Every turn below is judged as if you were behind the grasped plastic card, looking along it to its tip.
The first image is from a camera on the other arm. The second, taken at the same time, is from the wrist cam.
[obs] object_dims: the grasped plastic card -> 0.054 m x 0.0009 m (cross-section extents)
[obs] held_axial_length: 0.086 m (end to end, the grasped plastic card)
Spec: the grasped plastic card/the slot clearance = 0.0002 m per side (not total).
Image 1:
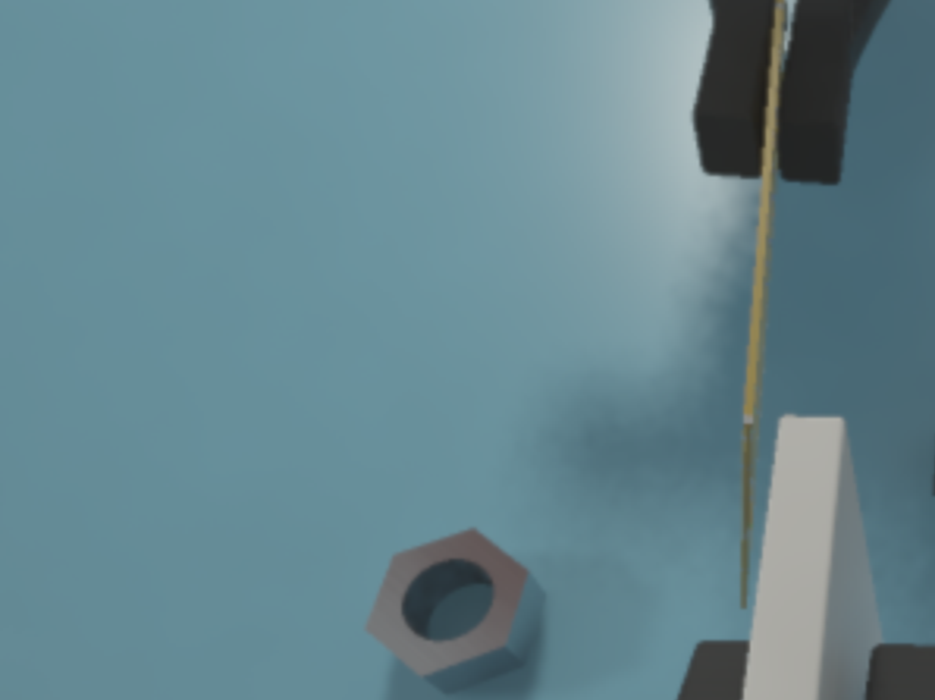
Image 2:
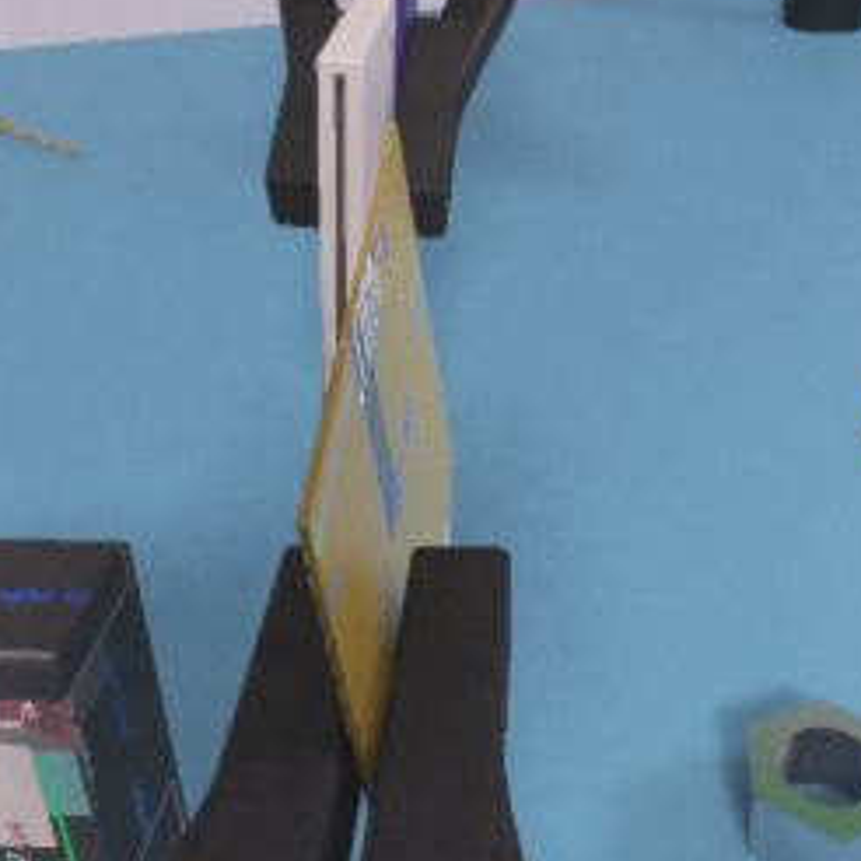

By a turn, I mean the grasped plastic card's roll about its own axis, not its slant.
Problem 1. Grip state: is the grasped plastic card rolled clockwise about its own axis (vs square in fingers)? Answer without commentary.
no
